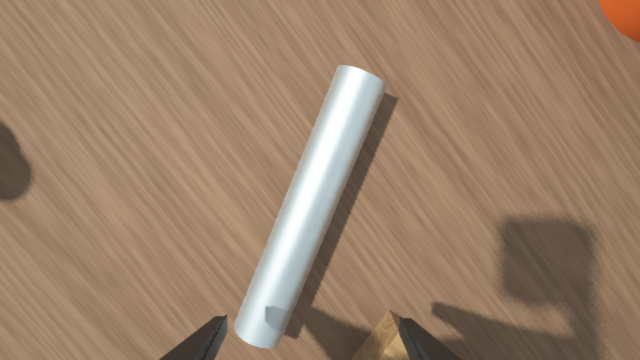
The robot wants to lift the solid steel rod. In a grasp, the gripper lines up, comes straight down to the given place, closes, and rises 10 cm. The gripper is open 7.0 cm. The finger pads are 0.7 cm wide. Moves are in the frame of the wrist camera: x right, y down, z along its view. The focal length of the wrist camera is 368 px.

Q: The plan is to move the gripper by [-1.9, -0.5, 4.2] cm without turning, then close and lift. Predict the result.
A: It swings in the fingers, since they grip too far from its center of mass.
